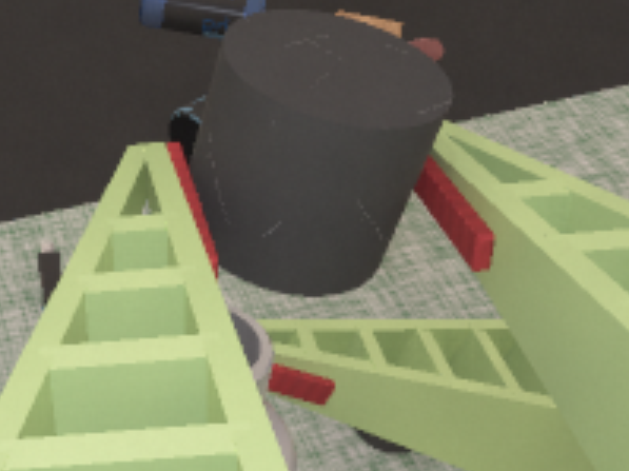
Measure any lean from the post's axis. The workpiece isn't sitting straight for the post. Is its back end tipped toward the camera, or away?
Toward
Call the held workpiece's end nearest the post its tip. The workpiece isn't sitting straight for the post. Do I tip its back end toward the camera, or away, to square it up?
Away
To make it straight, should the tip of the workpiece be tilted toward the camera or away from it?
The tip should be tilted 6° toward the camera.
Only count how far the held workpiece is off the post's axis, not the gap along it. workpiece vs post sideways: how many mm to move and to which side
7.9 mm, left
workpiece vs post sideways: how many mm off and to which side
7.9 mm, right
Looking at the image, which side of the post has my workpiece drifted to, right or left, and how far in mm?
Right, 7.9 mm
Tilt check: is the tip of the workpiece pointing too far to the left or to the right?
left
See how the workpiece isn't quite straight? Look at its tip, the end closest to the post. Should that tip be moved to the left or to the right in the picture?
Right
